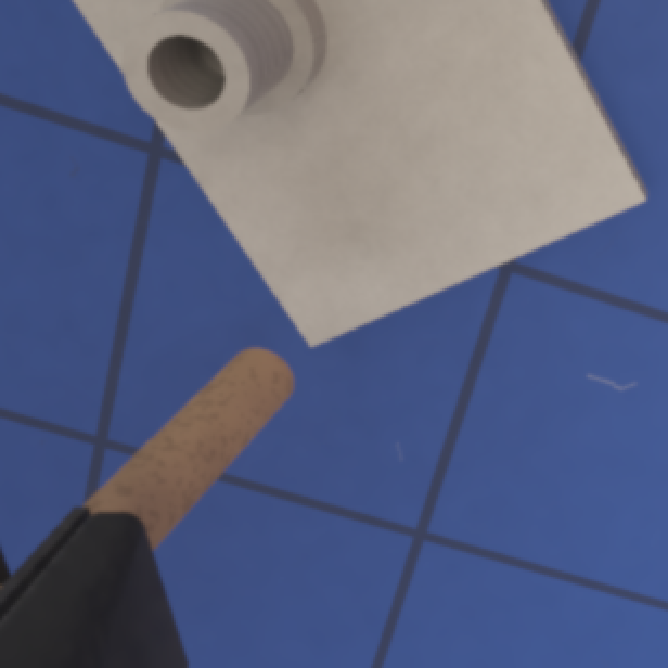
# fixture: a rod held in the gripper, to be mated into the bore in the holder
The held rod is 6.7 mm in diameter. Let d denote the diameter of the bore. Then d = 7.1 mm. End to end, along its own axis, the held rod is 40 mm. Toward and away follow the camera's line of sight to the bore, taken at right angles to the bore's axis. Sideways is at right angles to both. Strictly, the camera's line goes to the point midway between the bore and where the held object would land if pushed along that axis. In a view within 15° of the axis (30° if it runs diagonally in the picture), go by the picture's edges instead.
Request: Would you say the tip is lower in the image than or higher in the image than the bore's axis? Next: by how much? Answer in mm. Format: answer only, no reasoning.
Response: lower, 25 mm

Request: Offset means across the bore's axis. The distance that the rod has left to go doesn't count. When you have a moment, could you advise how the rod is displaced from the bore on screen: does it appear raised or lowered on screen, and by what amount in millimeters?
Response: Lowered, 25 mm

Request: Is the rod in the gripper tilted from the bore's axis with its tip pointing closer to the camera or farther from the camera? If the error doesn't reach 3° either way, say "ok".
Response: closer

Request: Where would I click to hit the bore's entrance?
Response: (186, 72)

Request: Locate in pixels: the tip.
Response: (267, 371)

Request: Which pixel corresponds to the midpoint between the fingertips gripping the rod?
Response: (61, 590)

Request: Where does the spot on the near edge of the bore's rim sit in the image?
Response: (210, 47)

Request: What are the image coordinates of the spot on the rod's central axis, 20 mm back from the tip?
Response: (156, 488)

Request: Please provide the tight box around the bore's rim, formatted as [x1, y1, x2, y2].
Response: [147, 34, 225, 109]

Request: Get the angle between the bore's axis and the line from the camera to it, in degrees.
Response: 28.2°

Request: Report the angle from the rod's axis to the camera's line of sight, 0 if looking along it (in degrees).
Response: 41.5°

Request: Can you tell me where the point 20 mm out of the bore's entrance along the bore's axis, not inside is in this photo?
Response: (77, 140)

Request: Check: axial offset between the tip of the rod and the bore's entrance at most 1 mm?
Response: yes

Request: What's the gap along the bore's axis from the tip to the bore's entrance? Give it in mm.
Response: 0 mm

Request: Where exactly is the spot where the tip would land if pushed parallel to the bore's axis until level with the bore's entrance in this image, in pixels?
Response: (268, 369)

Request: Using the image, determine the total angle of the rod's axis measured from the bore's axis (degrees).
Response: 7.7°
